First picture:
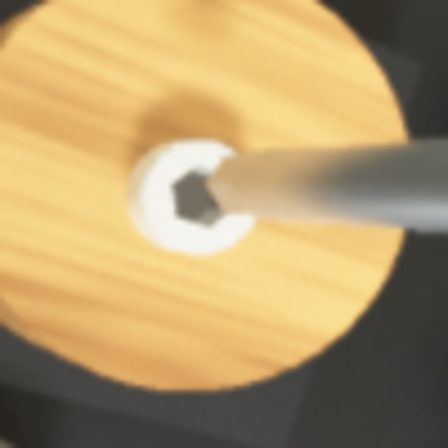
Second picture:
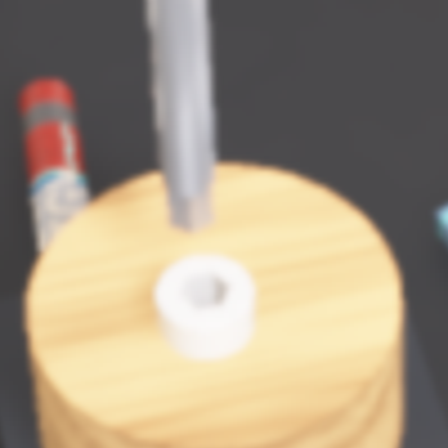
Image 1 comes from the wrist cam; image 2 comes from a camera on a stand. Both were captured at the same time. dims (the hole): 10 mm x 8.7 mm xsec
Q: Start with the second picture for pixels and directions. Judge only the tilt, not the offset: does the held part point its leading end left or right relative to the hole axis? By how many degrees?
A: 0°
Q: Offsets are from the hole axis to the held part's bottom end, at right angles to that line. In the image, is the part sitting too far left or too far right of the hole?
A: Left
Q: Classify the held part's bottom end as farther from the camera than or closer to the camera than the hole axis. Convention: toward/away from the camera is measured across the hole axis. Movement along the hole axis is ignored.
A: Farther
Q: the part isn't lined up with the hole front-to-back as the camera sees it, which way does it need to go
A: forward, toward the camera
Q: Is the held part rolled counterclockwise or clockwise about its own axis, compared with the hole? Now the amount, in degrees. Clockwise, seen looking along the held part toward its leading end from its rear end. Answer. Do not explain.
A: 21° counterclockwise
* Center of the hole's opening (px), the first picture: [203, 196]
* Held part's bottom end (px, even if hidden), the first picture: [239, 184]
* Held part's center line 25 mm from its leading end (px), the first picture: [310, 184]
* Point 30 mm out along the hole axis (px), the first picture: [275, 198]
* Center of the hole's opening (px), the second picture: [204, 290]
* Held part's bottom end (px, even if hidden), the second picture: [190, 217]
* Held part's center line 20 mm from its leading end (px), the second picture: [185, 138]
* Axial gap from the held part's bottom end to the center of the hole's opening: 18.4 mm
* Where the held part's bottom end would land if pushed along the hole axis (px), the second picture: [195, 286]
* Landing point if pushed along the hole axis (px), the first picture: [198, 183]
